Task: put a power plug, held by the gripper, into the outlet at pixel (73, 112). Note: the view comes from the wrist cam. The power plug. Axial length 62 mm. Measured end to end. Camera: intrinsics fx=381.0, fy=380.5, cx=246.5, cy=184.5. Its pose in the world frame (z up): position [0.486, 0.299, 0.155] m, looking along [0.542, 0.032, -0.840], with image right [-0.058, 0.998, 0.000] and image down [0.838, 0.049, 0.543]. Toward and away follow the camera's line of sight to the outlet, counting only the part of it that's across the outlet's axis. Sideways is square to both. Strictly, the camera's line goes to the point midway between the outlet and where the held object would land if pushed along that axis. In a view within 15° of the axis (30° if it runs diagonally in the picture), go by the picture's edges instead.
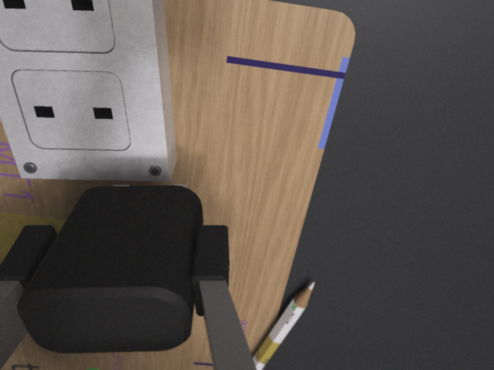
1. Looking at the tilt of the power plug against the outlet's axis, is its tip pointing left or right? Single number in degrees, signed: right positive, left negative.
-1.4

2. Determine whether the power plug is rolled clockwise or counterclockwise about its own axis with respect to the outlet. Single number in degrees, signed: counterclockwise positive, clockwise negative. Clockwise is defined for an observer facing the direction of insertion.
1.5

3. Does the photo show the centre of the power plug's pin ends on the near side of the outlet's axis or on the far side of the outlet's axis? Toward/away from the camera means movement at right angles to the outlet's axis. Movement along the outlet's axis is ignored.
far side

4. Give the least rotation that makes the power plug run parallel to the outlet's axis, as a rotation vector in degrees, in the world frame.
[2, 0, 0]

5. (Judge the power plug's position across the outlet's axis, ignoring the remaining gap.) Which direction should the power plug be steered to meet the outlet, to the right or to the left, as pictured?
It should be steered to the left.

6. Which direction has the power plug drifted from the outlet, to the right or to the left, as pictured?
It has drifted to the right.

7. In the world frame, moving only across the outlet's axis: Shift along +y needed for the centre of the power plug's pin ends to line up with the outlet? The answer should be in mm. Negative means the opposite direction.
-30

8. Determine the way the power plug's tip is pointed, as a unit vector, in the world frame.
[0.00, -0.03, -1.00]

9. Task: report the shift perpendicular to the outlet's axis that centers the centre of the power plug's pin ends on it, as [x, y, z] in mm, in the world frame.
[-24.3, -29.8, 0.0]
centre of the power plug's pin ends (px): (151, 188)
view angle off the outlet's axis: 32.3°
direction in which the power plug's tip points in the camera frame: [-0.03, -0.55, 0.84]
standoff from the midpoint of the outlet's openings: 13 mm
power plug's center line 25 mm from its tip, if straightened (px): (135, 230)
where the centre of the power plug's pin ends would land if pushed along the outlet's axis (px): (157, 171)
